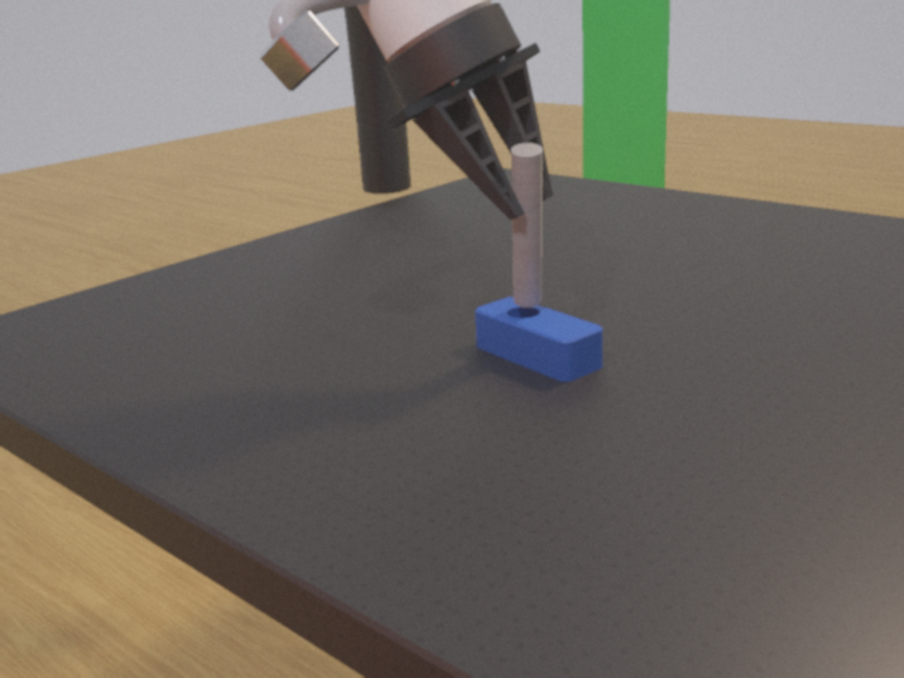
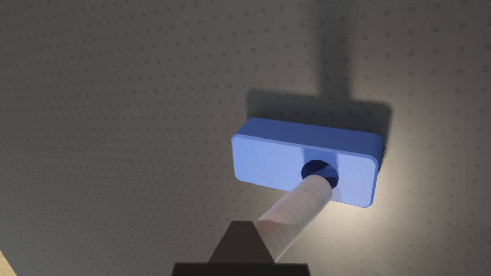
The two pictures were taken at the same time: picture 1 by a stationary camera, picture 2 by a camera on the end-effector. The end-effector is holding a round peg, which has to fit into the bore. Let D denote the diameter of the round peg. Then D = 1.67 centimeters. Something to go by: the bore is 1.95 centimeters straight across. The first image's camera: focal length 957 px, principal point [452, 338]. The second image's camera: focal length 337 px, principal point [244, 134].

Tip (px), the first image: [527, 299]
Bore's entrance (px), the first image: [523, 312]
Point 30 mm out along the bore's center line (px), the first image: [522, 263]
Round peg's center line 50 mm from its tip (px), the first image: [527, 224]
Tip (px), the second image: [316, 190]
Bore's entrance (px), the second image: [319, 176]
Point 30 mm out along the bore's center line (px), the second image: [304, 212]
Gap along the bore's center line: 6.8 mm
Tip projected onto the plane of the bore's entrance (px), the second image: [320, 182]
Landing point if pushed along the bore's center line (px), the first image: [527, 310]

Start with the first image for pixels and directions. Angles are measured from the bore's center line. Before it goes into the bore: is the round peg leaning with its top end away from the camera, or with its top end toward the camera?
toward

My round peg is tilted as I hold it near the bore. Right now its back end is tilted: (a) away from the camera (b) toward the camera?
b

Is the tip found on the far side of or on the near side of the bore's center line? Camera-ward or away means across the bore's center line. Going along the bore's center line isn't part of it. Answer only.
Far side

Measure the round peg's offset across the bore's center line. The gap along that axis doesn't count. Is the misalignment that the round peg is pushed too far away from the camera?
Yes

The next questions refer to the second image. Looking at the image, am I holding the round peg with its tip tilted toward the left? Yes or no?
No

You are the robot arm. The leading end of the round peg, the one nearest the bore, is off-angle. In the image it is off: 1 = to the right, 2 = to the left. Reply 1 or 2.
1

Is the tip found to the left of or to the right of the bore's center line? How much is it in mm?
Right, 1.5 mm
